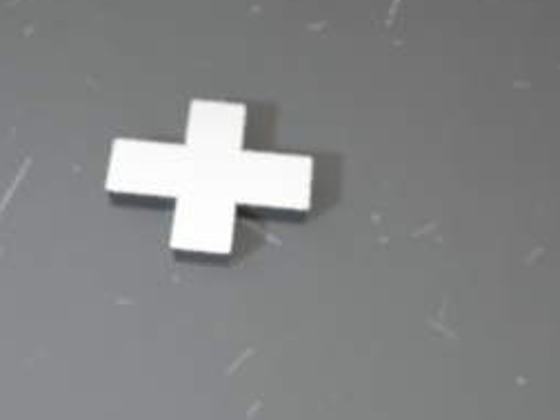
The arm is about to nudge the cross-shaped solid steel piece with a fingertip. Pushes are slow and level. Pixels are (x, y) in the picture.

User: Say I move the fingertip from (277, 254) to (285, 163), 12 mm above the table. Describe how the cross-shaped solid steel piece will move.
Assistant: It slides, and turns counterclockwise by about 30° (seen from above).
